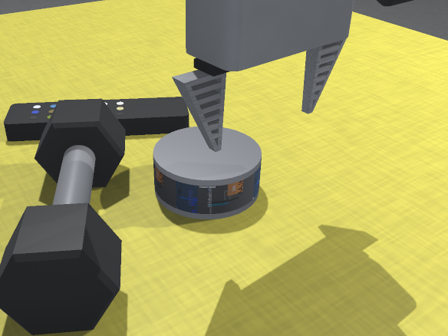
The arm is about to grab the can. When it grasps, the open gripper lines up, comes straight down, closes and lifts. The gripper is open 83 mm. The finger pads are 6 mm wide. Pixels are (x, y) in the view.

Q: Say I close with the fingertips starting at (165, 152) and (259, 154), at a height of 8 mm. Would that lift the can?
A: No
